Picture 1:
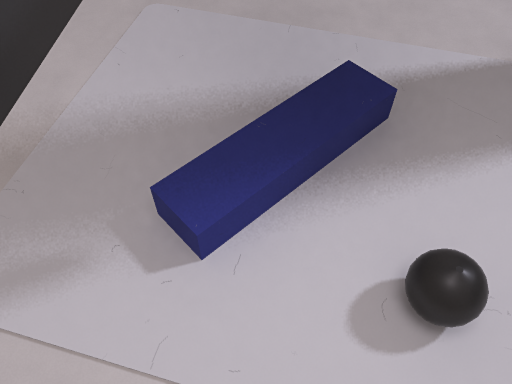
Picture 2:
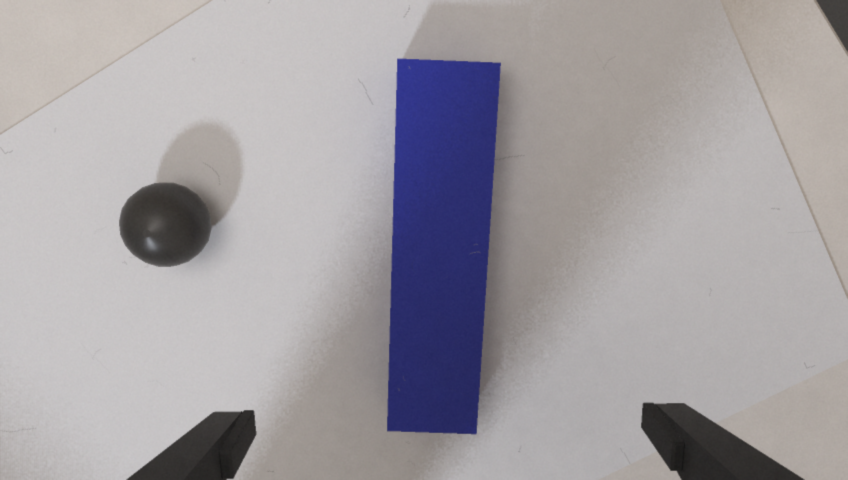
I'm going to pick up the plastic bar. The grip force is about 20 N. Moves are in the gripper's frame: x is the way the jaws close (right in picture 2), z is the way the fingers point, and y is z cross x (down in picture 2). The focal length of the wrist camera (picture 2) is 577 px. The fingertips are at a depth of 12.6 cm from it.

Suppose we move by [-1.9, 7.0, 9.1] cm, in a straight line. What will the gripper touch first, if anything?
Nothing
